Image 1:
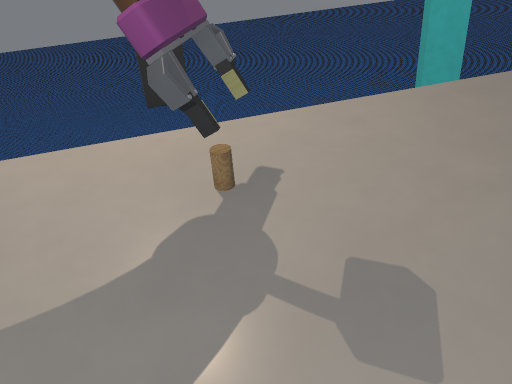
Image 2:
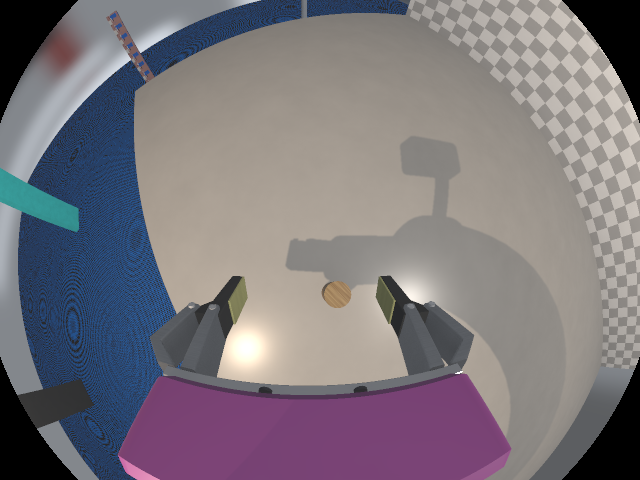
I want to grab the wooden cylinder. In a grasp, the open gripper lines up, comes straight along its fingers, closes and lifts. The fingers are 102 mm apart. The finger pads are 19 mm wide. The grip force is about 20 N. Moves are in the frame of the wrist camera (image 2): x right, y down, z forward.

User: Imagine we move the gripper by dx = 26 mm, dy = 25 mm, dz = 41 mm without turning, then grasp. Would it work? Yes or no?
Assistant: Yes

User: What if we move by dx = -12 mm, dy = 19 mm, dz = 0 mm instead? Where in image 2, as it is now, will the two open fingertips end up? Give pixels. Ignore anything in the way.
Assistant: (233, 309) and (361, 310)

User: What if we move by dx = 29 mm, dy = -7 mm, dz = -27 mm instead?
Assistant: (274, 287) and (426, 282)
